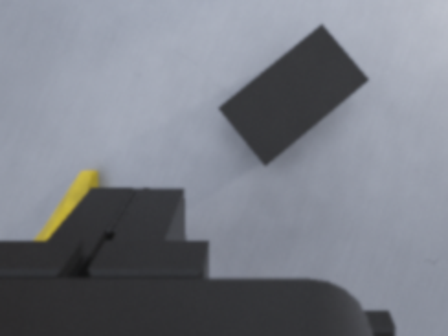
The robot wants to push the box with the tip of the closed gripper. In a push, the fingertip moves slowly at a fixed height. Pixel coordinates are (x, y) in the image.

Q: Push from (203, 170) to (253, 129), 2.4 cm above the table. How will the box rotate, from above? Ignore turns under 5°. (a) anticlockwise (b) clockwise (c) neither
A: c
